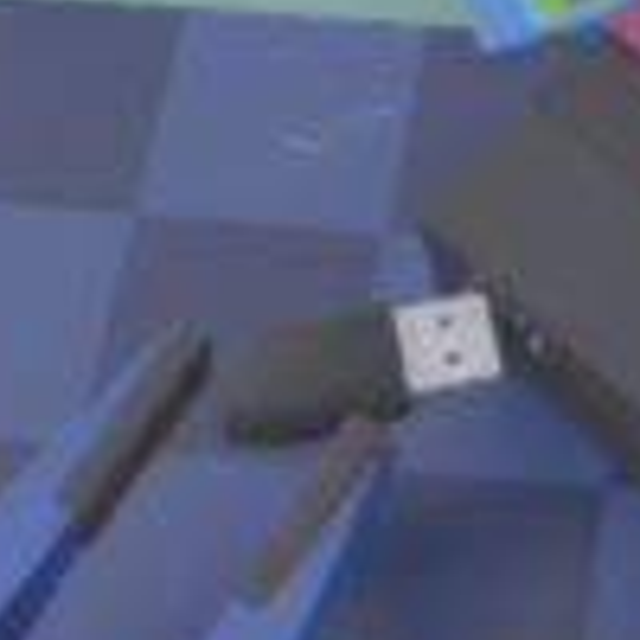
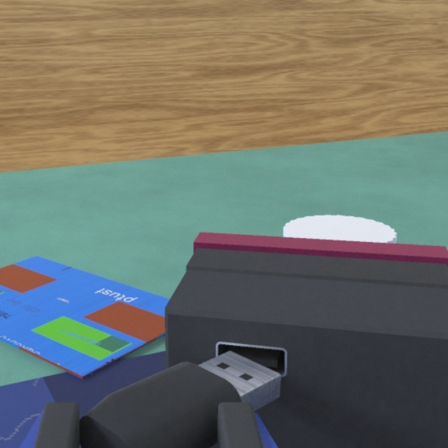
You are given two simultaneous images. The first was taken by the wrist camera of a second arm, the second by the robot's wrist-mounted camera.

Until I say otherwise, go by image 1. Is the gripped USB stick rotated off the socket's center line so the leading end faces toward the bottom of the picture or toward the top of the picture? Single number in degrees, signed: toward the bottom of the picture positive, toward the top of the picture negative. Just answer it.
30
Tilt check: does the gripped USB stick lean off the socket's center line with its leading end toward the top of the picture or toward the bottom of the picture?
Down
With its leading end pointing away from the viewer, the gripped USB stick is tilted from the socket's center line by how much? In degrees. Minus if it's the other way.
-13
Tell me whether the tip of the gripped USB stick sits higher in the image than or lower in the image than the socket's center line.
Lower
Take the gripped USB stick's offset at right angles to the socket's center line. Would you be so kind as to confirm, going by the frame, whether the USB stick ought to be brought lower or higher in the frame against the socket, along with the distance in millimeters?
Higher, 1.3 mm
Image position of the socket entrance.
[506, 314]
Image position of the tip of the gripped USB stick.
[494, 338]
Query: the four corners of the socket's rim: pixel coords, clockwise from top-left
[470, 276], [537, 333], [542, 351], [475, 294]
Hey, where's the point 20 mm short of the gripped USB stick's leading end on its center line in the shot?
[340, 372]
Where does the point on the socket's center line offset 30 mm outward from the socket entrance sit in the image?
[333, 470]
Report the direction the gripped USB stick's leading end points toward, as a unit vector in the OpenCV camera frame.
[0.96, -0.21, 0.15]
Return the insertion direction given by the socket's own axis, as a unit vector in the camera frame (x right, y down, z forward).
[0.67, -0.66, 0.35]
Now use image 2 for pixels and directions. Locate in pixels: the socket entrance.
[250, 359]
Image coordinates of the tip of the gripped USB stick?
[254, 372]
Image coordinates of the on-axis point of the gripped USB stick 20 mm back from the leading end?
[176, 412]
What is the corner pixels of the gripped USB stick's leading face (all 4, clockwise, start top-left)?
[230, 349], [281, 373], [280, 397], [229, 372]
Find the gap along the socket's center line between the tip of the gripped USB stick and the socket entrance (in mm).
3.3
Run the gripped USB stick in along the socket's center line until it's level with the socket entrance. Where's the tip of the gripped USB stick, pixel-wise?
[256, 364]
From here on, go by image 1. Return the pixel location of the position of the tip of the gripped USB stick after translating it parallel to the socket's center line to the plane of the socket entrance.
[512, 322]
